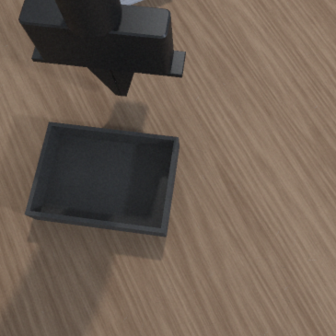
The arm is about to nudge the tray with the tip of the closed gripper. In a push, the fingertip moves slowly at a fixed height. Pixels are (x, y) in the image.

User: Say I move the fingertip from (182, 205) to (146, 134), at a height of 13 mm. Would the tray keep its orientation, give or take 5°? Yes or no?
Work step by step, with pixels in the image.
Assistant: In the image, it goes mostly up.
The center of mass is at (107, 179).
The push's line passes right of the center of mass.
Pushing up, right of the center of mass, turns it counterclockwise.
Answer: No
